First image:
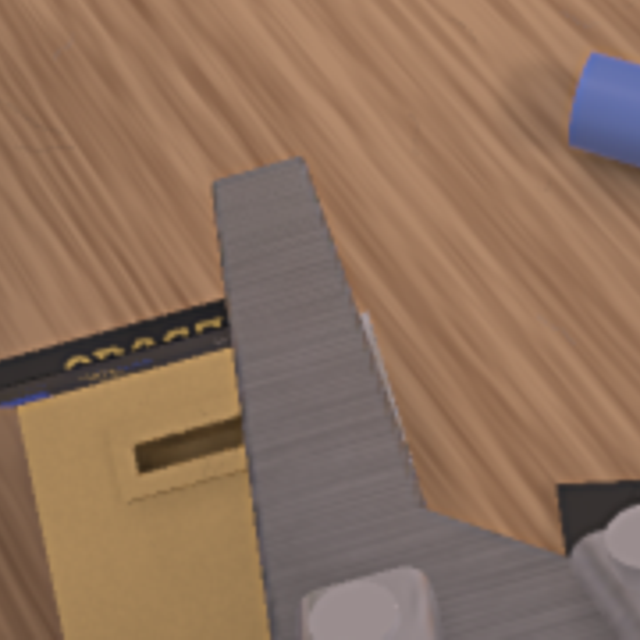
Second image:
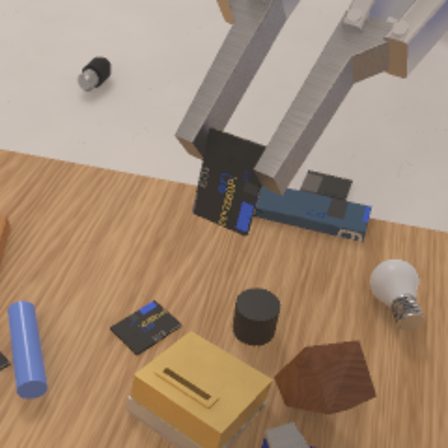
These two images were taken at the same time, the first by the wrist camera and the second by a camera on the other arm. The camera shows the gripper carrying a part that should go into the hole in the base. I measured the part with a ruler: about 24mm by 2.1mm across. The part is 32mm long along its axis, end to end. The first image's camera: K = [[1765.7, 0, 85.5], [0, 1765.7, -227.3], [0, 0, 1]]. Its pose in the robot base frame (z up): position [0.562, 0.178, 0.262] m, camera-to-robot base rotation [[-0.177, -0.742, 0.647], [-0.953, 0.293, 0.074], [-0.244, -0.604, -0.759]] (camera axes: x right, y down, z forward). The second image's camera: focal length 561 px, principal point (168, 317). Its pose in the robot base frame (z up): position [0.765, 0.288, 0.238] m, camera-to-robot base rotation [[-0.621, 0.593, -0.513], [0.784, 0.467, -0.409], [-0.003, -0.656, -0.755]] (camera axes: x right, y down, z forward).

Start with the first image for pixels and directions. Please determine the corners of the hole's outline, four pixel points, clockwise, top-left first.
(132, 445), (314, 395), (322, 423), (138, 474)
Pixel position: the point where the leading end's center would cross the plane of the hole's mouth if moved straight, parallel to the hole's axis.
(241, 440)
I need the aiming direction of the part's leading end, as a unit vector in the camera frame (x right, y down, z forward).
[0.13, 0.34, 0.93]
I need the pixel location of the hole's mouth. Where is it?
(226, 434)
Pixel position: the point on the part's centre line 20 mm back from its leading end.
(107, 355)
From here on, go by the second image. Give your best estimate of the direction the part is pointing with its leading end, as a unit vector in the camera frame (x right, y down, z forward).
[-0.17, 0.83, 0.53]
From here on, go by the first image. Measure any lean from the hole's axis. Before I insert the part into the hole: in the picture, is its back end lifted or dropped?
Dropped
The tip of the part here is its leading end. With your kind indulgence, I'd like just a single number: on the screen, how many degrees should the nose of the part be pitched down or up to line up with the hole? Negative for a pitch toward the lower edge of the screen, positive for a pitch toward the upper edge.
-6°
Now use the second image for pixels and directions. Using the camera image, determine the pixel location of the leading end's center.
(219, 224)
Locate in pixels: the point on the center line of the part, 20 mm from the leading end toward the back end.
(231, 171)
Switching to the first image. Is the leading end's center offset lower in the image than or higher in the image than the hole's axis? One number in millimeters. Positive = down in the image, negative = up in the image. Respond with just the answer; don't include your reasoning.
+0.8
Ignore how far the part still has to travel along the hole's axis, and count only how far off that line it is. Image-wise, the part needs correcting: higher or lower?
Higher
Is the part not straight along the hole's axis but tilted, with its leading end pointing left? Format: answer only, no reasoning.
Yes
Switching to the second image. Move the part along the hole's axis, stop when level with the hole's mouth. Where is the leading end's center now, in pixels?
(185, 380)
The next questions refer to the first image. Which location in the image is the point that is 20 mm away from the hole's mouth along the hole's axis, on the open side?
(205, 419)
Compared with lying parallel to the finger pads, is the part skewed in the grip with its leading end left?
Yes
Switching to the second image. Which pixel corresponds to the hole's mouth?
(186, 383)
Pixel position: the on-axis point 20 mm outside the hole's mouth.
(193, 351)
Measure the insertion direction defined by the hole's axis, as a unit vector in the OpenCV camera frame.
[-0.13, 0.77, 0.62]
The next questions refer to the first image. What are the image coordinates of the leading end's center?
(134, 361)
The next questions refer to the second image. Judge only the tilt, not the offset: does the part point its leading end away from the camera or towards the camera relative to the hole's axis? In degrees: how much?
7 deg towards
